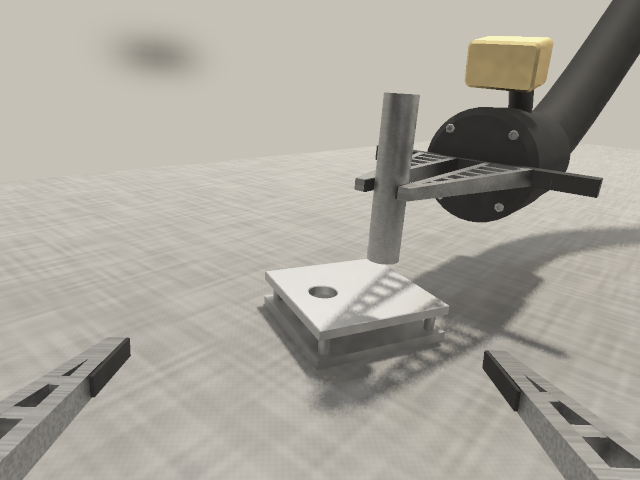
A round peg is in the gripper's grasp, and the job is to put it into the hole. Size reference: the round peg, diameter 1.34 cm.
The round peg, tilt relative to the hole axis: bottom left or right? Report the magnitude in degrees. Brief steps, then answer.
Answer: Bottom at (382, 258)
50 mm back along its center line: (396, 137)
If it were straight, that would be at (396, 137)
The difference has a component of 0.0 px right
At about 2.63 px/mm, that's 0.0 / 2.63 = 0.0 mm
Its top leans asin(0.0 / 50) = 0° that way
=> 0°
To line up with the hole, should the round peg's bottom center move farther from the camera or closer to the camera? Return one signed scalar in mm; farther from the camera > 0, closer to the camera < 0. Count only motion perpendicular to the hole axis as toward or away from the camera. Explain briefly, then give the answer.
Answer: Bottom at (382, 258), hole at (322, 291)
Gap along the axis ≈ 26.2 mm
Pushed straight in, it lands at (376, 314)
Its miss has a component of 17.3 px closer to the camera
Scale that way ≈ 0.97 px/mm
Offset = 17.3 / 0.97 = 17.8 mm
=> 17.8
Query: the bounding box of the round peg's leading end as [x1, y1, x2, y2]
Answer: [366, 253, 398, 264]
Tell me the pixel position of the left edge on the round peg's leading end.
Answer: (366, 257)
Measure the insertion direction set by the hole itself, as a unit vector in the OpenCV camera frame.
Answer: [-0.06, 0.95, 0.32]
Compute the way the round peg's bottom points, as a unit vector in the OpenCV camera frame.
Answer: [-0.06, 0.95, 0.32]
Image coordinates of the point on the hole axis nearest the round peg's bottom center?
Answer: (326, 239)
